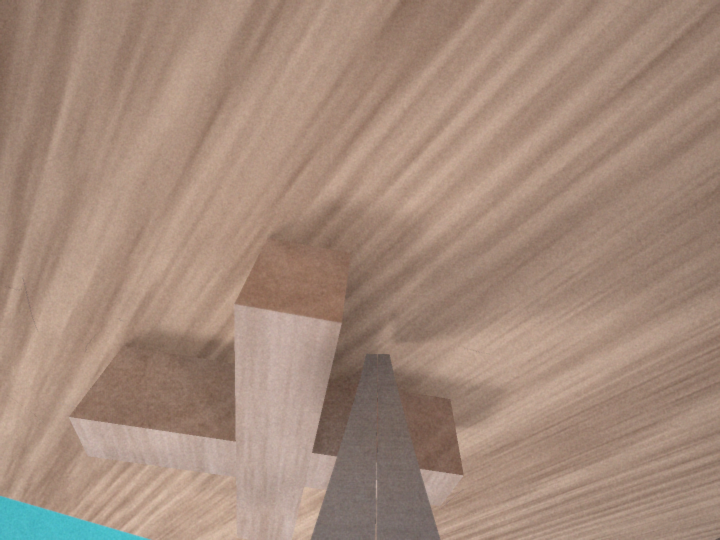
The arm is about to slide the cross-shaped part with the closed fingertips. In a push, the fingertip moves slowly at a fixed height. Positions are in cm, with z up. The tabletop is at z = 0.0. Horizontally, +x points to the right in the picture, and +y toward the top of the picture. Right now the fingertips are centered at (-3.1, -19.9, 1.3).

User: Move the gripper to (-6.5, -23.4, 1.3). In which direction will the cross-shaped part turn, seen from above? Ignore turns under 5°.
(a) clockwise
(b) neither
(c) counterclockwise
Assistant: b

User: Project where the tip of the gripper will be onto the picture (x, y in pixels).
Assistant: (296, 416)
